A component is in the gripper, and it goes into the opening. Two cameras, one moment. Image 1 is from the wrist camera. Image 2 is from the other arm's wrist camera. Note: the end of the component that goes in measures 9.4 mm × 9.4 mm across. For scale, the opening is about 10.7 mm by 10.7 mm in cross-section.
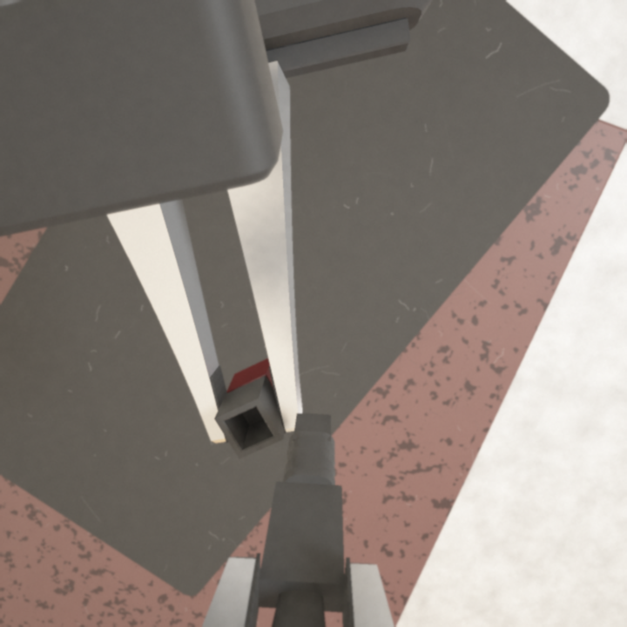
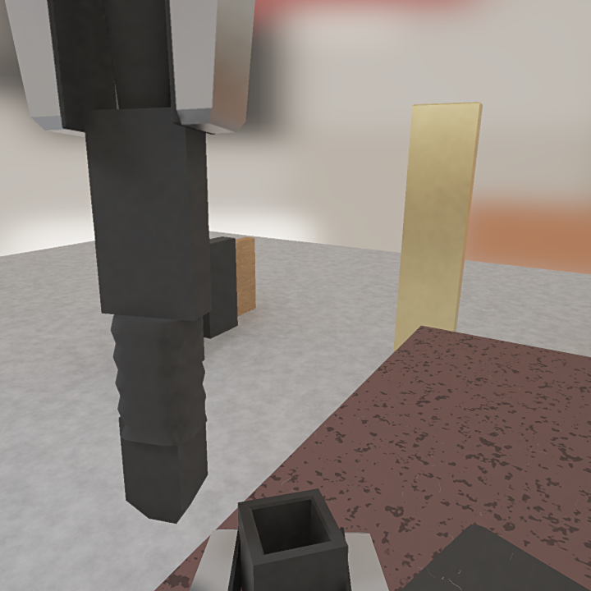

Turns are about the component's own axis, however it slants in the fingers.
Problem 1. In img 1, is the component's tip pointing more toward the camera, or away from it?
away
